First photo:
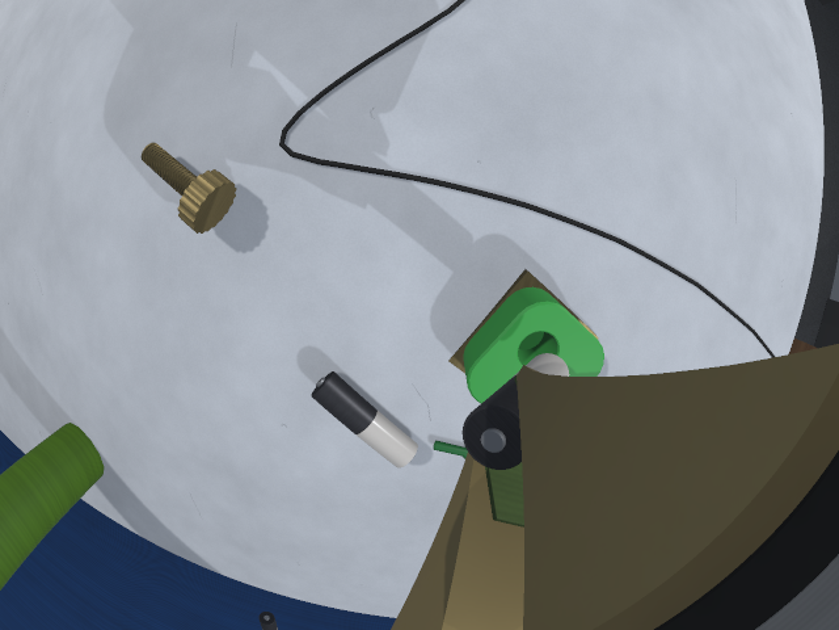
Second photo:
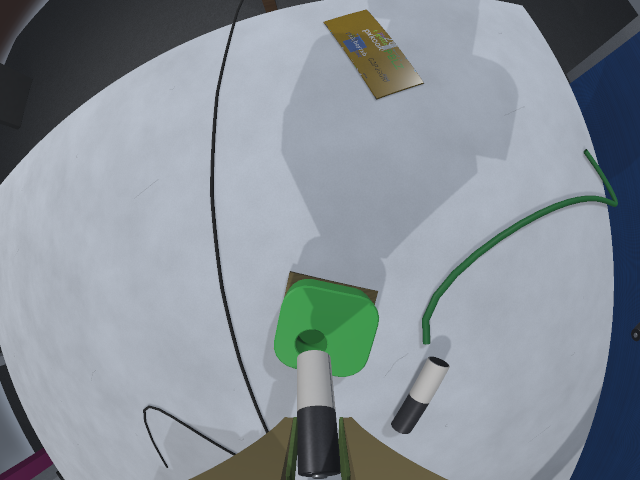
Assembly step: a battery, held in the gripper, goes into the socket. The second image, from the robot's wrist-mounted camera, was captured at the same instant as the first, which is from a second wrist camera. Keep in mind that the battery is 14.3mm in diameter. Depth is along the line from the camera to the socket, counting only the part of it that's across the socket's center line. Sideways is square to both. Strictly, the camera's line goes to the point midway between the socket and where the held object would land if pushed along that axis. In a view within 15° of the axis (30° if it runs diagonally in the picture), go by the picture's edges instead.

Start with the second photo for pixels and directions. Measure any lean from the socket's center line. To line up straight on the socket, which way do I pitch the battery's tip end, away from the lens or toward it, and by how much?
Away from the lens, 31.6°
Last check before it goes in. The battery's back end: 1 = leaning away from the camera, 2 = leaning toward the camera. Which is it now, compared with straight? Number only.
1
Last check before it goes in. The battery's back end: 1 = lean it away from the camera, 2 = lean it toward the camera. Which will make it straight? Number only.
2
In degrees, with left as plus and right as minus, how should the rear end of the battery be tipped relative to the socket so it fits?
+4.3°
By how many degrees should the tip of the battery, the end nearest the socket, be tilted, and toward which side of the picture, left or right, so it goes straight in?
4.3° to the right
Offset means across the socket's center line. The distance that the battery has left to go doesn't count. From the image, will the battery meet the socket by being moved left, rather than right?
Yes
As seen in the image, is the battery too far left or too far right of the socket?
Too far right
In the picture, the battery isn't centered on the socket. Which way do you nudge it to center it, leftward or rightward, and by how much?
Leftward, 1.4 mm
